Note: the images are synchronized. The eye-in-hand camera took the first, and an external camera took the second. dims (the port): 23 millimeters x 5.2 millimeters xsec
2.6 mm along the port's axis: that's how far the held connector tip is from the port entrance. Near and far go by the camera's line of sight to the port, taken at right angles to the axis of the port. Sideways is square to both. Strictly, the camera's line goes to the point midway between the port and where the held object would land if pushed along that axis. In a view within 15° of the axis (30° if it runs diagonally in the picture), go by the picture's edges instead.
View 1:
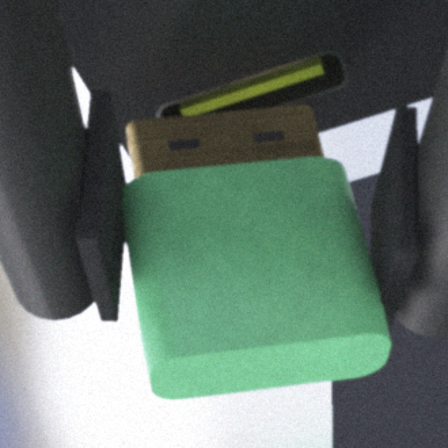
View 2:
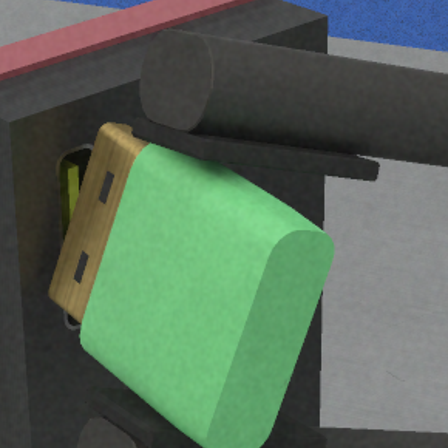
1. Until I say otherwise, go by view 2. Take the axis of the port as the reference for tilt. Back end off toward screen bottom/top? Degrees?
Toward screen bottom, 6°

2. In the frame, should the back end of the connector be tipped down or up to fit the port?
up

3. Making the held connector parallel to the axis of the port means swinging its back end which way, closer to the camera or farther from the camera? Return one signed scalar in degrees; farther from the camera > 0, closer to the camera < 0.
3

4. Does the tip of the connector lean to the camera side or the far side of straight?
It leans to the far side, by 3°.

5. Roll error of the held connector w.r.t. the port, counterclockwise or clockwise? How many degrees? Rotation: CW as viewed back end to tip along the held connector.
21 degrees clockwise

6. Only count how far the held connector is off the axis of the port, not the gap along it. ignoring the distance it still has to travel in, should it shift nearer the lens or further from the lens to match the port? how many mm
further from the lens, 3.3 mm

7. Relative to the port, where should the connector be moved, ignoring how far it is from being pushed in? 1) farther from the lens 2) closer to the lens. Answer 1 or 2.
1

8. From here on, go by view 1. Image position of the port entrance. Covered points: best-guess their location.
(252, 96)

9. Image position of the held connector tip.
(220, 125)

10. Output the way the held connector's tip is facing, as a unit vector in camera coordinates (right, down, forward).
[-0.19, -0.85, 0.49]

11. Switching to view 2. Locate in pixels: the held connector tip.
(88, 212)

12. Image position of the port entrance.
(80, 238)

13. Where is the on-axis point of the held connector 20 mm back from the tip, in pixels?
(186, 284)

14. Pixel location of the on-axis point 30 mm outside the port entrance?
(250, 330)

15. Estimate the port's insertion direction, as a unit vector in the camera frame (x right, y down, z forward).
[-0.62, -0.33, 0.71]

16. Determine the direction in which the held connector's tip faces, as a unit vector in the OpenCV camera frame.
[-0.54, -0.40, 0.74]

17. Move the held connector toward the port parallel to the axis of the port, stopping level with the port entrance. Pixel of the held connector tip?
(75, 205)

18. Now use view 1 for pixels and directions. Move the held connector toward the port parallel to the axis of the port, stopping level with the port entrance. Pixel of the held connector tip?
(218, 110)
